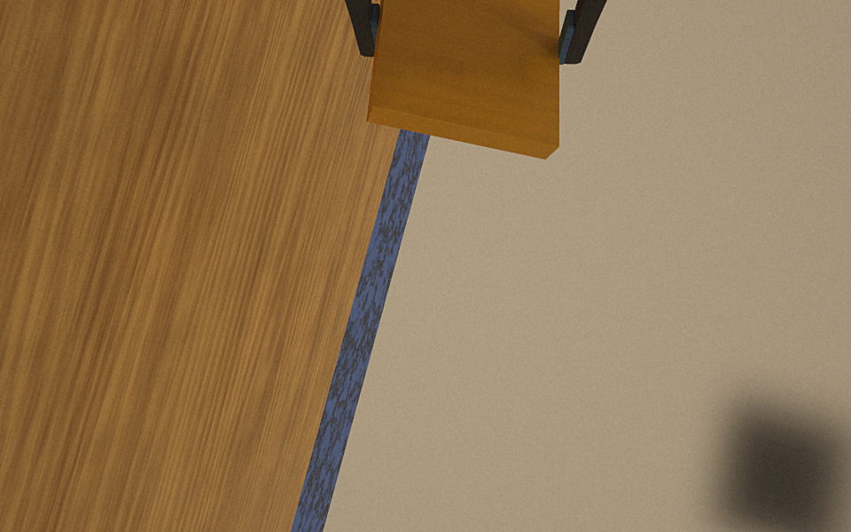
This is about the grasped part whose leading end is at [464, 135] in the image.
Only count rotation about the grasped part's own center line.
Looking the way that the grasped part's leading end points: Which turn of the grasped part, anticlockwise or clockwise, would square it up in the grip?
clockwise
